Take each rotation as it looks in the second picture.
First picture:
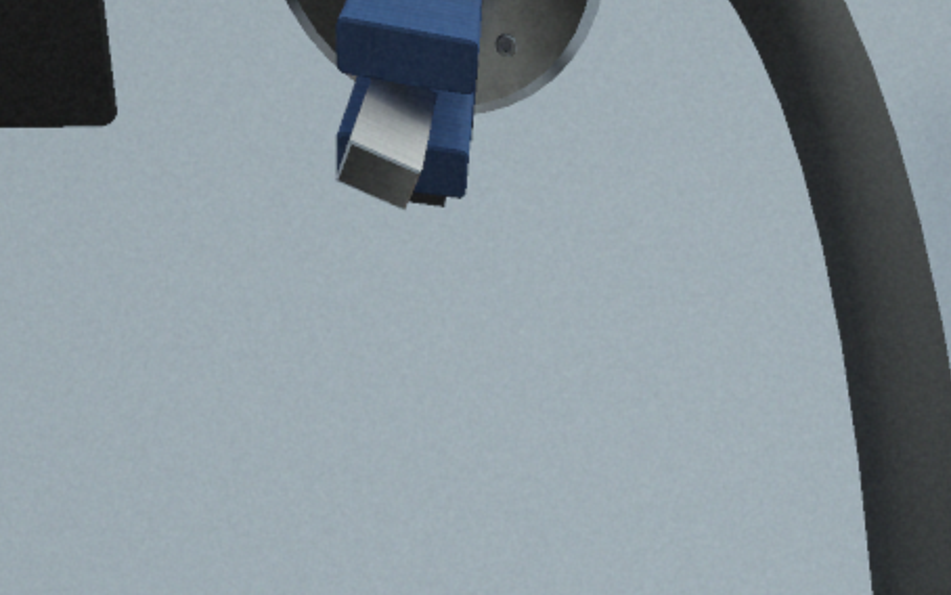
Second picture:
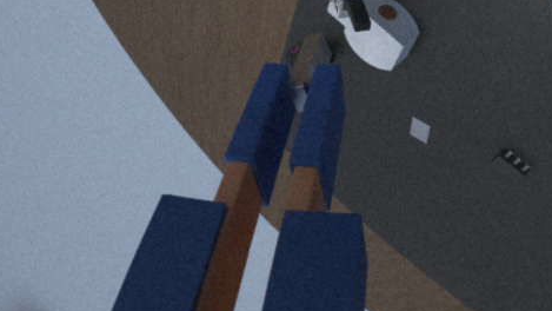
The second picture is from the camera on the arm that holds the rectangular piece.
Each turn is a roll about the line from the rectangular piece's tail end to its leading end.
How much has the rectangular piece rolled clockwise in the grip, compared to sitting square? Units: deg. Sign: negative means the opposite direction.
-17.2
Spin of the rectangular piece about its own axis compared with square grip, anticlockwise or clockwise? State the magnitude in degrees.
anticlockwise, 17.2 degrees
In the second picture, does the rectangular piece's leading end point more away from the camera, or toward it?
away
